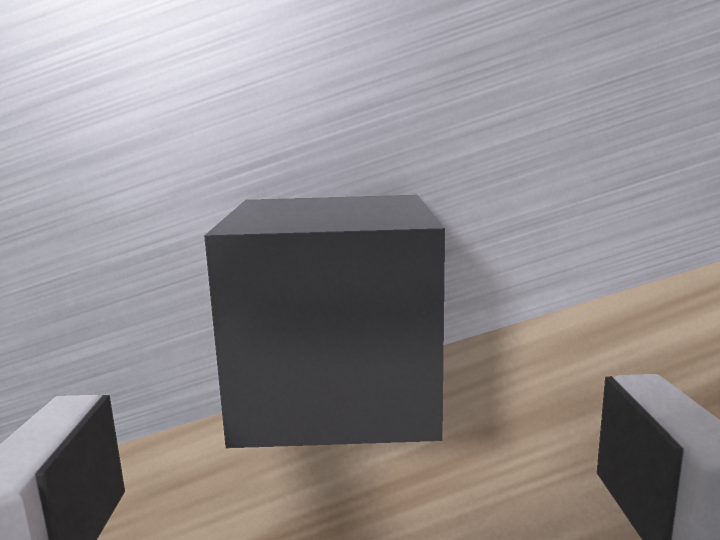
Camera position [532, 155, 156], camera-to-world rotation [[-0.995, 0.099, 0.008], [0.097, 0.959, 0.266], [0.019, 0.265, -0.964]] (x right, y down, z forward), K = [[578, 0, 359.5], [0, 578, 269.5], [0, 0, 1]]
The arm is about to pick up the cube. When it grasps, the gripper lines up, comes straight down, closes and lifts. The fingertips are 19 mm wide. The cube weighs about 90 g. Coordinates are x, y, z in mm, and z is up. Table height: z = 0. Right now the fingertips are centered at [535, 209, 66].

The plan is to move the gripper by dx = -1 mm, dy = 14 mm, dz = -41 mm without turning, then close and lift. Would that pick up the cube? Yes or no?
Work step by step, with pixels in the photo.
Open fingertips: [196, 399] and [533, 387]
Their height above the table: 25 mm
Way in: clear.
The fingers overlap it by 21 mm from their tips.
Width at the pads: 46 mm
Once gripped, the pads press on it head-on.
Weight: about 90 g
Center of mass: [332, 306], 21 mm horizontally from the middle of where it's gripped
The pads can hold that.
Answer: Yes

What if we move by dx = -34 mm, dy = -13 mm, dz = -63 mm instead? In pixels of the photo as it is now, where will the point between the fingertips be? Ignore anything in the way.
[473, 256]

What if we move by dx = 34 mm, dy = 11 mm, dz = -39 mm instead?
[223, 401]

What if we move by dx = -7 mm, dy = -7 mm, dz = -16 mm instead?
[392, 357]

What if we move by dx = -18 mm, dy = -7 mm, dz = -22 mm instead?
[442, 341]

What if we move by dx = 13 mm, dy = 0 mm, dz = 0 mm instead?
[284, 442]

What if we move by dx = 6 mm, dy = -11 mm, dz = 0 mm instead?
[318, 378]

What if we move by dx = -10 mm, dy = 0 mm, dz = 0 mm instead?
[419, 428]
